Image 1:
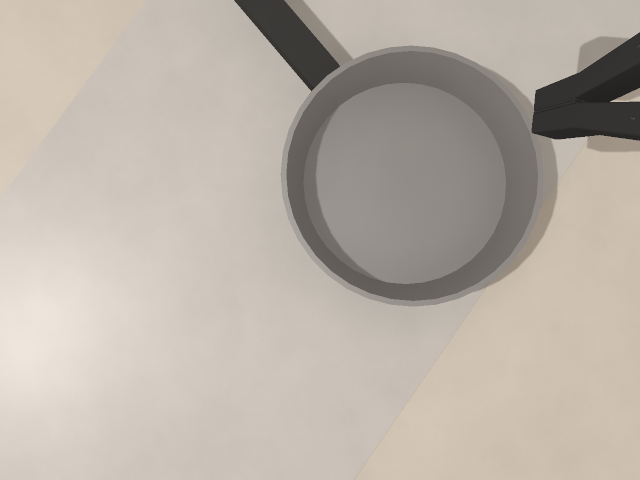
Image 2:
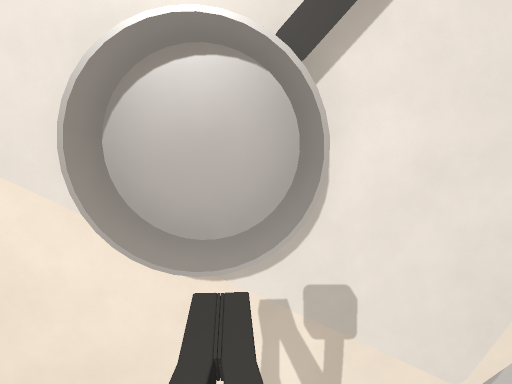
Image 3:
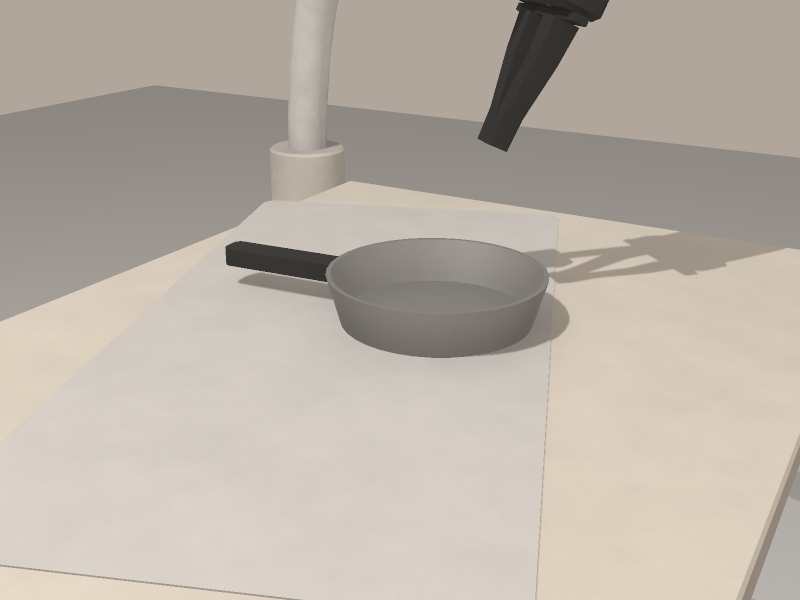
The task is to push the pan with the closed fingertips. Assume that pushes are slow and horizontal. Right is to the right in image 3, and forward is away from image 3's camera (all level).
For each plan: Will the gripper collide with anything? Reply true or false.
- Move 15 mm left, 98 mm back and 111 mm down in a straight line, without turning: true
